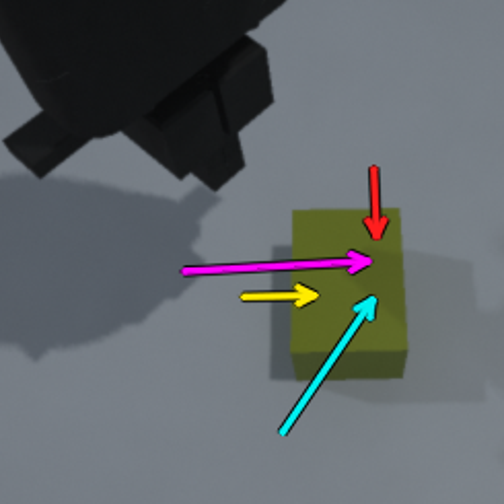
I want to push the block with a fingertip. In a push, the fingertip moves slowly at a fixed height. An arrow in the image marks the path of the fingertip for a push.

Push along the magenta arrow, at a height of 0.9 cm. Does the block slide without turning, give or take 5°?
No
